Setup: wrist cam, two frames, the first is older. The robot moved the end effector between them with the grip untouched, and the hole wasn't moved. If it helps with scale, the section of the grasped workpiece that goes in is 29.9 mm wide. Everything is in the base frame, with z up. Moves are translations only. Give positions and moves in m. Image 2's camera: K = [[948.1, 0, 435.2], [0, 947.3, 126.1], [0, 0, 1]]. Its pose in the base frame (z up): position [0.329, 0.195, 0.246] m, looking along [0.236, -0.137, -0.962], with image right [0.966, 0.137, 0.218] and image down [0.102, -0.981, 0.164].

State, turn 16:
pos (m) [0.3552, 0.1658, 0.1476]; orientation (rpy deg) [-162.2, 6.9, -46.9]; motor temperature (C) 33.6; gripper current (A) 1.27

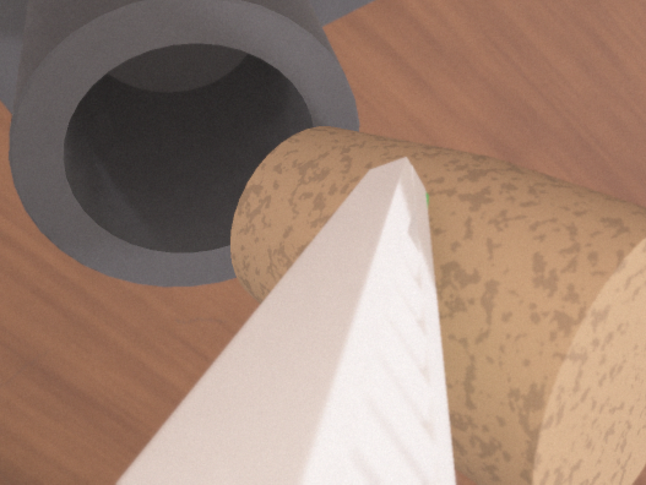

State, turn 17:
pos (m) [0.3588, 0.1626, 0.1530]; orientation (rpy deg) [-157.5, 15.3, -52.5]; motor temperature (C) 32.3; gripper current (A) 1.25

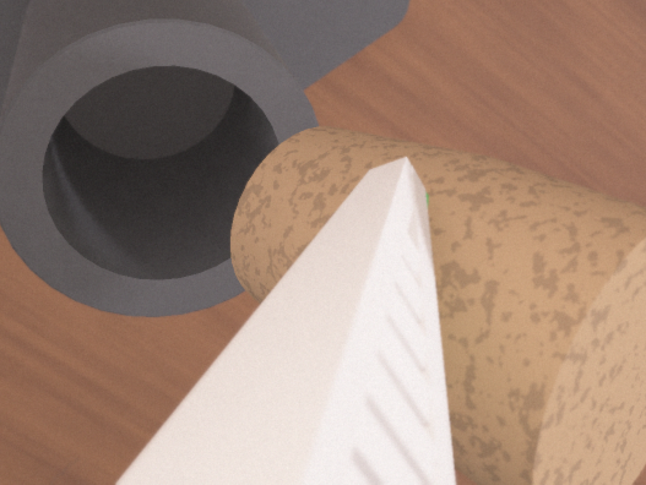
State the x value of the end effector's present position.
0.3588
